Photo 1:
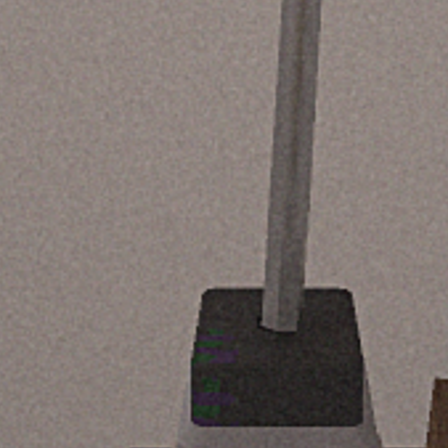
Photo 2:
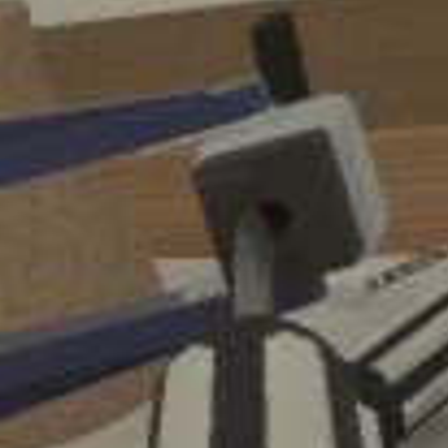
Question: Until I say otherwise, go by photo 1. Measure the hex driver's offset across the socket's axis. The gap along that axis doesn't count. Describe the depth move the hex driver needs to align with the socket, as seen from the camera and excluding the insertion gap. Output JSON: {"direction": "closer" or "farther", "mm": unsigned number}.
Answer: {"direction": "farther", "mm": 3}
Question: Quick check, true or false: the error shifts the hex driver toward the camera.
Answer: True
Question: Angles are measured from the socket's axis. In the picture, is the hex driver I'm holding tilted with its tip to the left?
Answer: Yes
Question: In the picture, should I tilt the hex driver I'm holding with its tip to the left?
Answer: No
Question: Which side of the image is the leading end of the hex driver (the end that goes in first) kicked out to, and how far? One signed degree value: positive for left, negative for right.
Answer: 4°
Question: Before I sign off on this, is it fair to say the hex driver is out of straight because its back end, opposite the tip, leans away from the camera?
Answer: Yes
